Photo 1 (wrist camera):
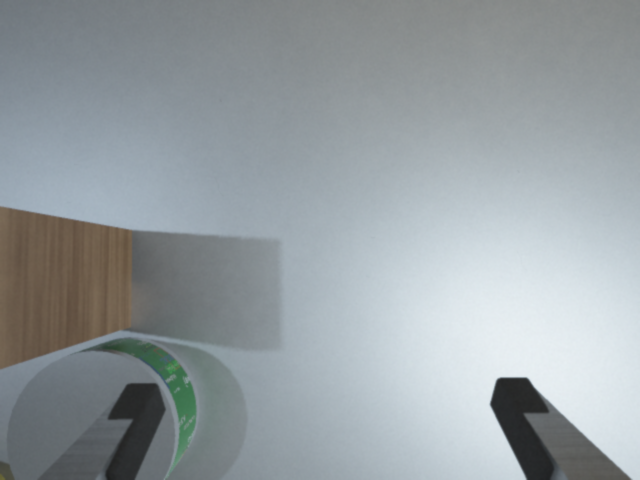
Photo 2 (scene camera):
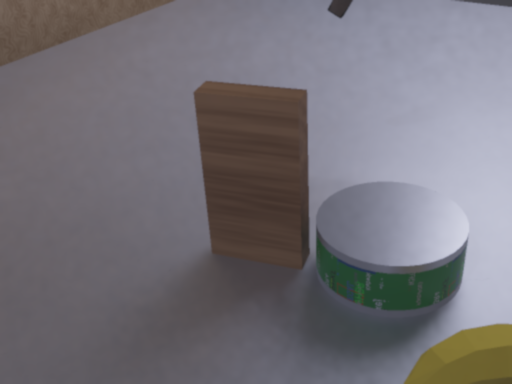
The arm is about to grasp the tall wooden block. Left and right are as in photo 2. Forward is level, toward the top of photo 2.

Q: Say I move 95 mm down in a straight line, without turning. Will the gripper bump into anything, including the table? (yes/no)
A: no
